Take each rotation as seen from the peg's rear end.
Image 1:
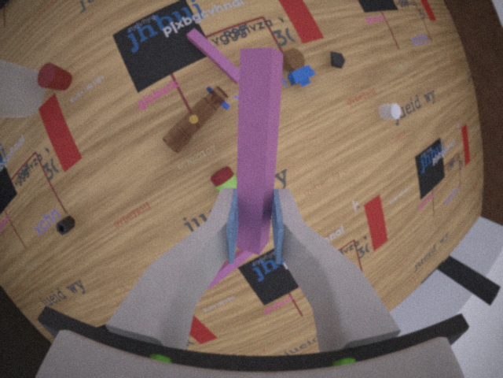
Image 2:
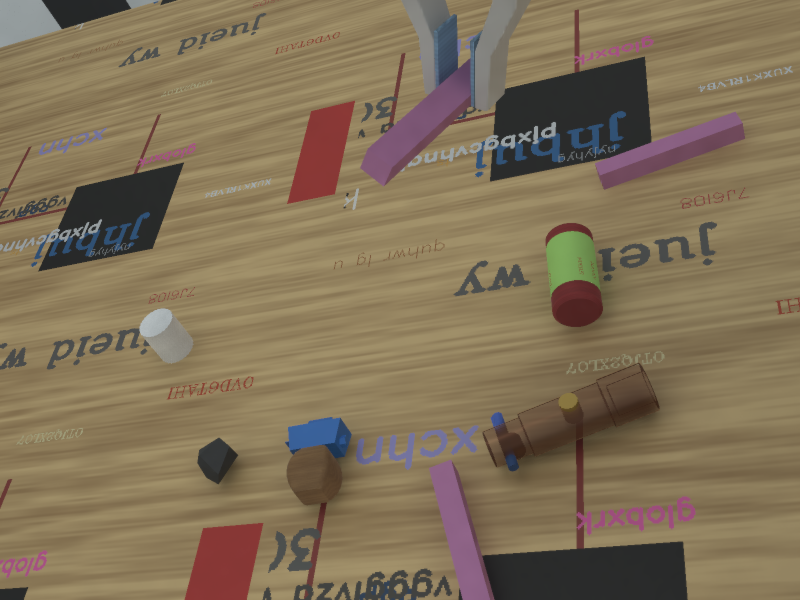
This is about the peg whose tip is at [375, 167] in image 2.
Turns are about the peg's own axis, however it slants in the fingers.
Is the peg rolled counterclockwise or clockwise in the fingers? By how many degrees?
Counterclockwise, 24 degrees

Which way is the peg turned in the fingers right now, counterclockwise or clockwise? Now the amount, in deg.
Counterclockwise, 24 degrees
